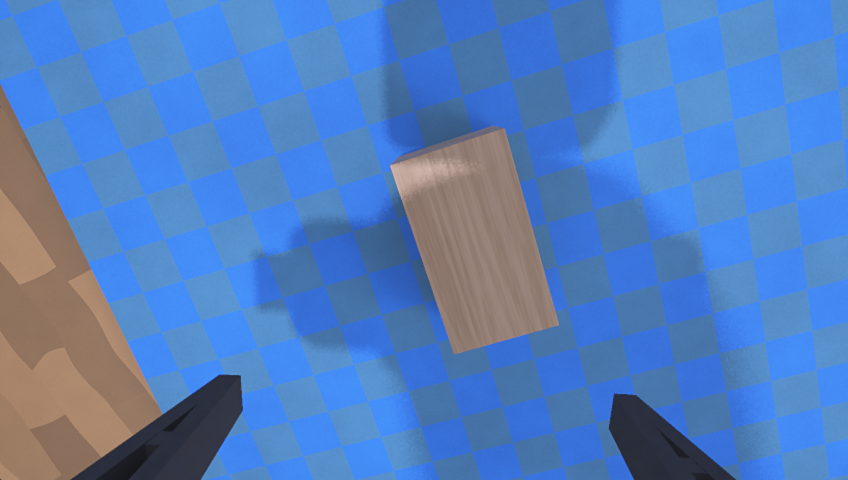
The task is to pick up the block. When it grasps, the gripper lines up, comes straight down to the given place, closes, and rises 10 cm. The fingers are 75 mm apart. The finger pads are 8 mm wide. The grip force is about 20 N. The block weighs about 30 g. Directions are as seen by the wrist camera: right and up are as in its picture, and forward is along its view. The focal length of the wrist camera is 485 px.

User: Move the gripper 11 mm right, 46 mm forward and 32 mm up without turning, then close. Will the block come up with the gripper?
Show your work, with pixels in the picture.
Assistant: Open fingertips: [337, 238] and [590, 249]
Their height above the table: 17 mm
Way in: clear.
The fingers overlap it by 10 mm from their tips.
Width at the pads: 35 mm
Once gripped, the pads press on it about 15° from head-on.
Weight: about 30 g
Center of mass: [474, 236], 2 mm horizontally from the middle of where it's gripped
The pads can hold that.
Answer: Yes.

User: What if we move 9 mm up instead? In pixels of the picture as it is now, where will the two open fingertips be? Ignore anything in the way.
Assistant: [241, 350] and [611, 368]

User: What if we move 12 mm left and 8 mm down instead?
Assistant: [183, 429] and [551, 448]

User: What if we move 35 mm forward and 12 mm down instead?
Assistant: [289, 395] and [561, 409]

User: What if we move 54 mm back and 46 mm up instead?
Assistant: [27, 79] and [838, 110]

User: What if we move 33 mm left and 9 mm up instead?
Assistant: [78, 348] and [445, 366]

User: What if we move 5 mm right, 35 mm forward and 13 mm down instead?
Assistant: [306, 399] and [579, 412]
